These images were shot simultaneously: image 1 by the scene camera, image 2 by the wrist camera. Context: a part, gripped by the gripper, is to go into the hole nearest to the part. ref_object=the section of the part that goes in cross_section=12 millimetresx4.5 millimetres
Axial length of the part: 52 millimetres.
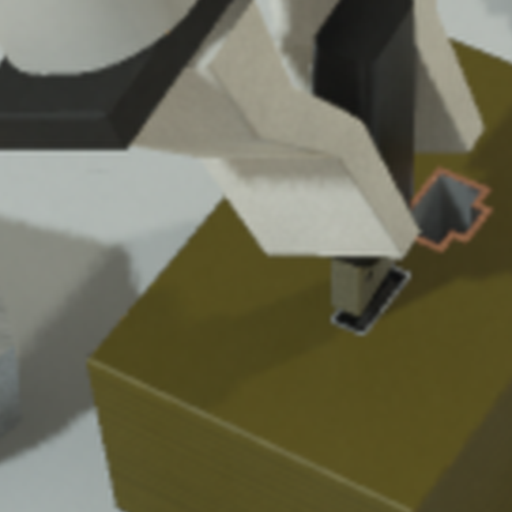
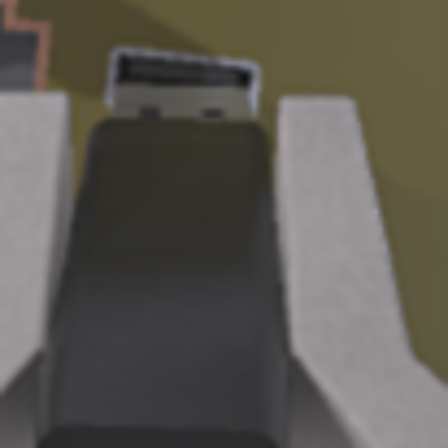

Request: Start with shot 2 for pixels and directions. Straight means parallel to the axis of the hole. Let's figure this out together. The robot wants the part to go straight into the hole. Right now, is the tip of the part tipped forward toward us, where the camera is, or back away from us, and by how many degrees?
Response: Back away from us, 3 degrees.
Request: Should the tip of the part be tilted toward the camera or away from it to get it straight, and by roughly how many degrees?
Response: Toward the camera, 3°
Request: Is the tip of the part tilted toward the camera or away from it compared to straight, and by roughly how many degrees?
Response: Away from the camera, 3°
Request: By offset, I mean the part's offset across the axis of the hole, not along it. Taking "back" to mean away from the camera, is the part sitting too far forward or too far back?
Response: too far back
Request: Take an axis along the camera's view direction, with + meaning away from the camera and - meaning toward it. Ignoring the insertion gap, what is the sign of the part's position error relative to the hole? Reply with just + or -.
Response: +
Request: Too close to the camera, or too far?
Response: Too far.
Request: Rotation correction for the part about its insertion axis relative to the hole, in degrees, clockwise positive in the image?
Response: +6
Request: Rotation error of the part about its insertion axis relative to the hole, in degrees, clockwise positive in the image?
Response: -6
